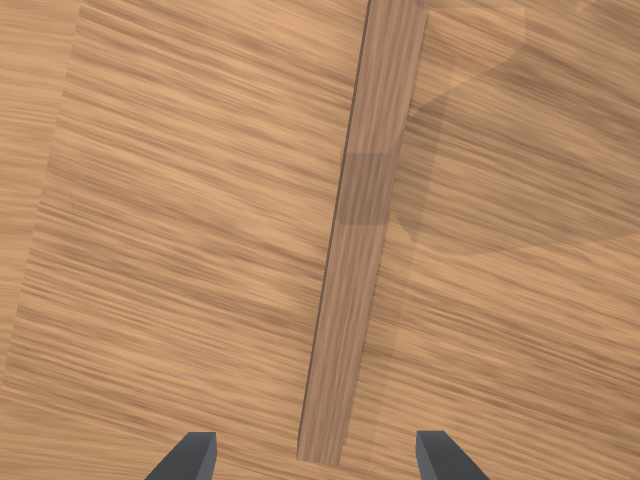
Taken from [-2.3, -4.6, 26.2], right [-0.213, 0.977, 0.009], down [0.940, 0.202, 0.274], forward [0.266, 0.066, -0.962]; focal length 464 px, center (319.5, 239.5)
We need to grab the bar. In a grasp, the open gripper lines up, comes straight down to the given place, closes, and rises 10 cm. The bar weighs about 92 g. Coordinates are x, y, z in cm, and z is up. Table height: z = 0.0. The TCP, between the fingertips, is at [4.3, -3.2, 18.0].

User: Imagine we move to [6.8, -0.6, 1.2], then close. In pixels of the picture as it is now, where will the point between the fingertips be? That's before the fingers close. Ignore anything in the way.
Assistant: [351, 284]

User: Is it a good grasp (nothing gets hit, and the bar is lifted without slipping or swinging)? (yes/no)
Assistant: yes

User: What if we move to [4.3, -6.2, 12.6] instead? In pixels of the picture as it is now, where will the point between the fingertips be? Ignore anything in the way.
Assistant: [222, 307]
